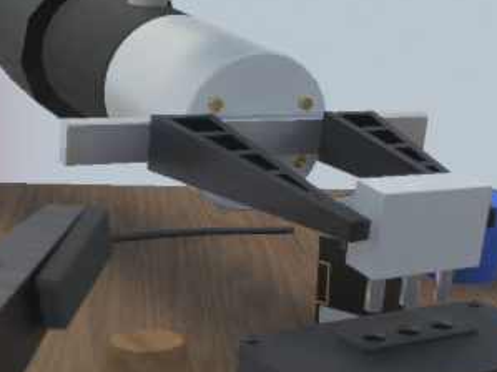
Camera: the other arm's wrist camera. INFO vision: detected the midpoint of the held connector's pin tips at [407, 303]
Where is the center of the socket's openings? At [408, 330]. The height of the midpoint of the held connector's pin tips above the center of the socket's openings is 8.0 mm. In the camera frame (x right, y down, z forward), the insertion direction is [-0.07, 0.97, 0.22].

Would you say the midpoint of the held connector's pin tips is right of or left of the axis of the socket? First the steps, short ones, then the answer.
Lower end at [407, 303], socket at [408, 330]
Gap along the axis ≈ 8.0 mm
Pushed straight in, it lands at [405, 330]
Its miss has a component of 2.7 px left
Scale that way ≈ 3.54 px/mm
Offset = 2.7 / 3.54 = 0.8 mm
Final answer: Left
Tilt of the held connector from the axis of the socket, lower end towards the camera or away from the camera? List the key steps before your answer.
If it were straight, the held connector would be seen about 73° from end-on
It's seen about 68° from end-on
Its back end leans 73 - 68 = 5° towards the camera, so its lower end points away from the camera
Final answer: Away
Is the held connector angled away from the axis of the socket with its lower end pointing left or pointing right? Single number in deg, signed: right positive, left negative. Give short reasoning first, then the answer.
Lower end at [407, 303]
30 mm back along its center line: [423, 202]
If it were straight, that would be at [415, 199]
The difference has a component of 8.3 px right
At about 3.66 px/mm, that's 8.3 / 3.66 = 2.3 mm
Its back end leans asin(2.3 / 30) = 4° that way, so its lower end points left
Final answer: -4
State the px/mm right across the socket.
3.5
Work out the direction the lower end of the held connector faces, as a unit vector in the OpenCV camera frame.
[-0.14, 0.94, 0.31]
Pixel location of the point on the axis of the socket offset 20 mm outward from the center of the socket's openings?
[413, 262]
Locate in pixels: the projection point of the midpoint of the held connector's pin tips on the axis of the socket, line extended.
[410, 303]
